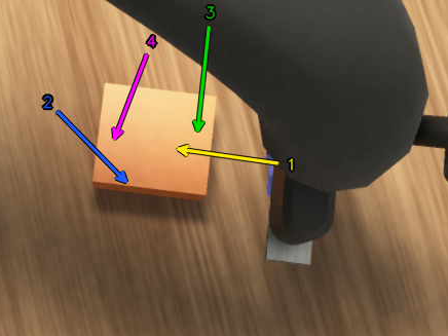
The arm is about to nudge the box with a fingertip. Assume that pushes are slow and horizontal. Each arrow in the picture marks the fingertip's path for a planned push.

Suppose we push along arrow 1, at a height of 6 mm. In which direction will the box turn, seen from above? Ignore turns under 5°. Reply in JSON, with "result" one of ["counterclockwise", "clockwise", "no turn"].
{"result": "no turn"}
